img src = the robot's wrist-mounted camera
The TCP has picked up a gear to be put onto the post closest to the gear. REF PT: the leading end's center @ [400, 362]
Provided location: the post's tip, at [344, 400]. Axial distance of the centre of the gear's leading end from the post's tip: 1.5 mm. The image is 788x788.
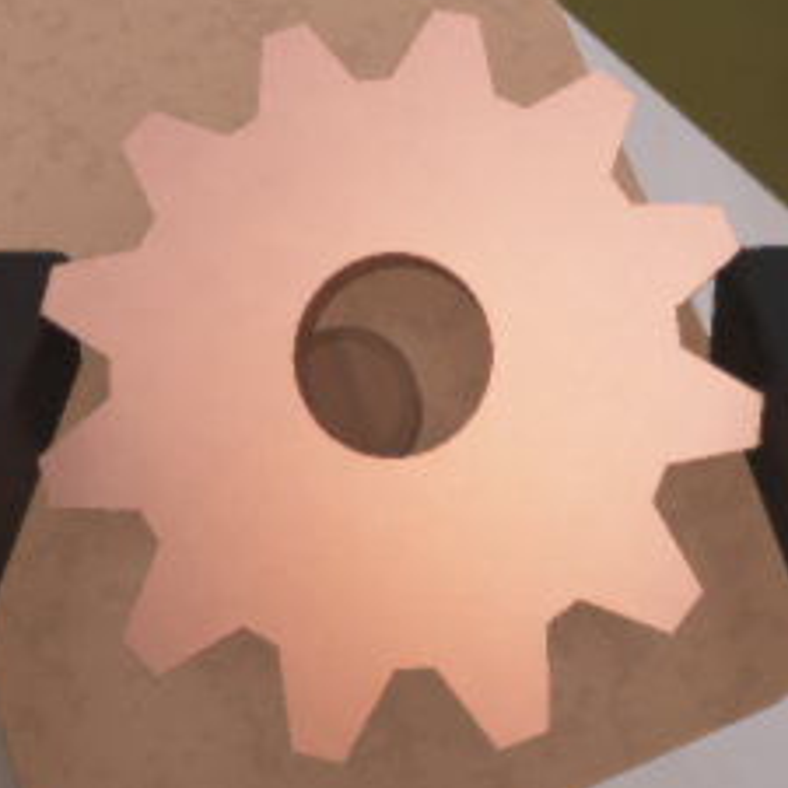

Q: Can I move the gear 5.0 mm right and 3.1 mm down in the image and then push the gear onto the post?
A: Not yet. That move goes the wrong way. Swing the gear's back end 2.5° right, pivoting on its leading end. Shift the gear 5.0 mm left and 3.1 mm down in the image. Then push it straight on.

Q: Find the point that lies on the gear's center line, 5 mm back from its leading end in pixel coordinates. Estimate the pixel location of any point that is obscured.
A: [396, 357]

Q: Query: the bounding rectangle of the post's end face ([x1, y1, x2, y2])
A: [286, 341, 401, 461]

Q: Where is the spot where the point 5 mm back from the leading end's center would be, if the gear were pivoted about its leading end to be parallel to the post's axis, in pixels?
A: [398, 357]

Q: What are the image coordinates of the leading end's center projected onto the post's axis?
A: [342, 399]

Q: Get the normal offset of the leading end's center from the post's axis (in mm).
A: 5.9

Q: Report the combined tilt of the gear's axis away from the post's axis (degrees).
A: 2.5
